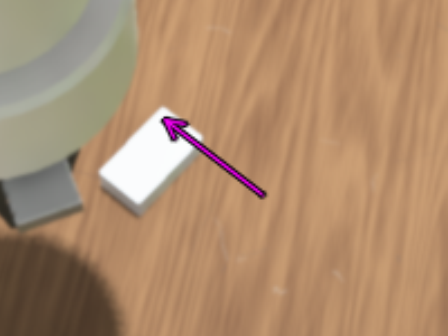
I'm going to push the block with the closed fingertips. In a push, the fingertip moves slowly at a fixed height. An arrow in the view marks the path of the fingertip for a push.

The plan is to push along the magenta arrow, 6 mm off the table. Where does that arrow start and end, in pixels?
From (262, 194) to (165, 120)

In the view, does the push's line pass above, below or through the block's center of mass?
Above it

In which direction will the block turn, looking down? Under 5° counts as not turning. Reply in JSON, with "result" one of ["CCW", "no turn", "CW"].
{"result": "CCW"}
